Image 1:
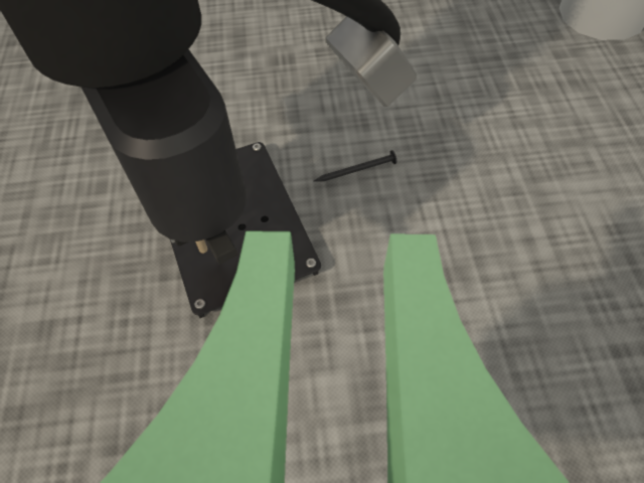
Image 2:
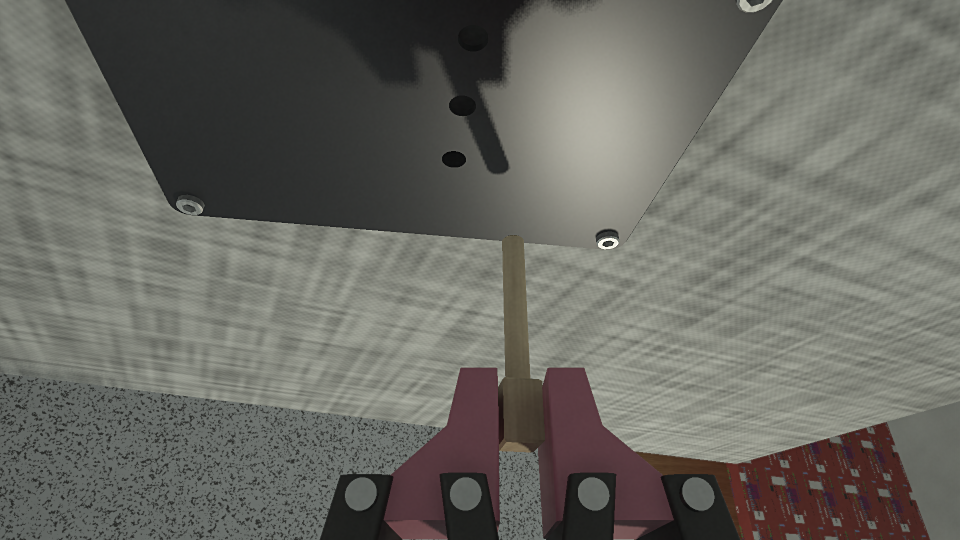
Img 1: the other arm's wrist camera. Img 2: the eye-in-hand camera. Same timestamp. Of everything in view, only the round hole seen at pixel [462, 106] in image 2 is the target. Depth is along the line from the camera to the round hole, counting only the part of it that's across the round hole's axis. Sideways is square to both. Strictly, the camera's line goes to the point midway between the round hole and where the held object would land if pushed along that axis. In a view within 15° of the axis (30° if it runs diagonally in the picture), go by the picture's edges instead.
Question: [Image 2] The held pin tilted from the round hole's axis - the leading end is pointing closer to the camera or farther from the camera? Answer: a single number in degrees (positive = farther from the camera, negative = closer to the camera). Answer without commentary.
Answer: 0.0

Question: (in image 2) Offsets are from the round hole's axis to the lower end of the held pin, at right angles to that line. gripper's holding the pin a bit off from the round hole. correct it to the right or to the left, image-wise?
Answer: to the left

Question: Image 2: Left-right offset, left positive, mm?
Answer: -9.8 mm

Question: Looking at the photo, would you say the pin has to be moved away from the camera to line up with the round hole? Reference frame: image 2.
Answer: No
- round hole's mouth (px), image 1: (242, 227)
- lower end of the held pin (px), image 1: (203, 249)
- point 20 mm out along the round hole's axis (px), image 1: (236, 207)
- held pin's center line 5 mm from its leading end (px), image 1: (201, 245)
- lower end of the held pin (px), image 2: (512, 240)
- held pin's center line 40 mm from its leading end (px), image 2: (519, 423)
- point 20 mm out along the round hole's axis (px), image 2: (460, 190)
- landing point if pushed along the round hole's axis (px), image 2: (511, 199)
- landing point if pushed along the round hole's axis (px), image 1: (207, 259)
